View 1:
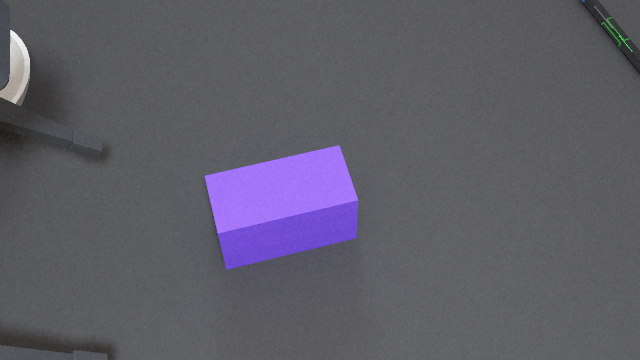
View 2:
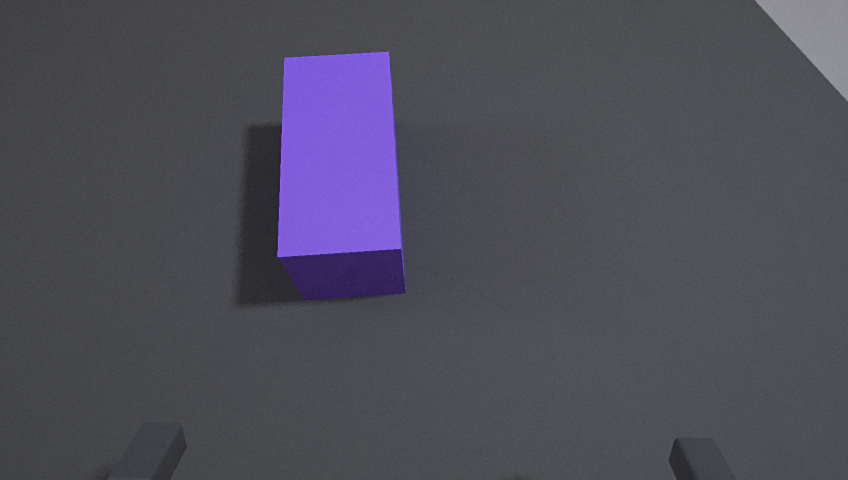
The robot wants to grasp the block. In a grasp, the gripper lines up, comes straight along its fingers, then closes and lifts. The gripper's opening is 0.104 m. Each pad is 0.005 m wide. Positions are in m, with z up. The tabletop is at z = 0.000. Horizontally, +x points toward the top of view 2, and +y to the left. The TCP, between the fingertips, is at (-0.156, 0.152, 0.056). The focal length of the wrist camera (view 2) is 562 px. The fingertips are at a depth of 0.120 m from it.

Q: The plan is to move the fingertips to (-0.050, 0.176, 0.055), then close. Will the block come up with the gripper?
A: No.

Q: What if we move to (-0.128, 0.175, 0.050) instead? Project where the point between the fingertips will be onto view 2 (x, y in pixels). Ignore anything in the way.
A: (333, 323)

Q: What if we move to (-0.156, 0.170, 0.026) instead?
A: (358, 450)

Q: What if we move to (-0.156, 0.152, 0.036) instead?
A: (426, 448)

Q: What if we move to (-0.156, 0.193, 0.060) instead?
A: (231, 440)

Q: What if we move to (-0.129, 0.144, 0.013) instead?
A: (450, 357)
